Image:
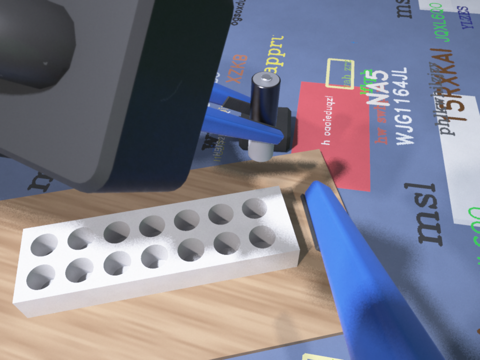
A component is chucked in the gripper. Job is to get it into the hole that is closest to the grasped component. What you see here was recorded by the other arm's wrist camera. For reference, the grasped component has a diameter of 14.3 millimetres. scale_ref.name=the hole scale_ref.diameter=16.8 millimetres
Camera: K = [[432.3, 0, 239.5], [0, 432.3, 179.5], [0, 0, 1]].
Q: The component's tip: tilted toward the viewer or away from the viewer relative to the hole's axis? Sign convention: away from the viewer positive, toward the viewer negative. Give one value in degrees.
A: -3.6

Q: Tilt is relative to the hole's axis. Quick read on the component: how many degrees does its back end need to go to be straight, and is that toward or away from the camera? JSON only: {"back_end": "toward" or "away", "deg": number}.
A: {"back_end": "toward", "deg": 3.6}
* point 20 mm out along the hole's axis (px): [254, 189]
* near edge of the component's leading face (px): [260, 162]
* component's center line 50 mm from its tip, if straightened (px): [262, 82]
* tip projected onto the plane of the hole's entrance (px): [259, 206]
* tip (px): [260, 153]
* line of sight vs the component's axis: 46.5°

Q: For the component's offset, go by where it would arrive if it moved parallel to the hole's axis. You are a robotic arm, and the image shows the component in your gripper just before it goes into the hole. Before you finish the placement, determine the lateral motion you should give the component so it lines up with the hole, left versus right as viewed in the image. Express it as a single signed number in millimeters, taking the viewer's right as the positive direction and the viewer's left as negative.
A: -3 mm

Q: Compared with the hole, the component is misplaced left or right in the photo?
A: Right

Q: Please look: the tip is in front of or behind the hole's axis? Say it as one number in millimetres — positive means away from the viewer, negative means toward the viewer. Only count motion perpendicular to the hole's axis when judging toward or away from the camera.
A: +1
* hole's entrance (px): [254, 208]
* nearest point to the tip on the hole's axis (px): [254, 155]

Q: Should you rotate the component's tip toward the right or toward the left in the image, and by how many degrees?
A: Toward the right, 2.3°
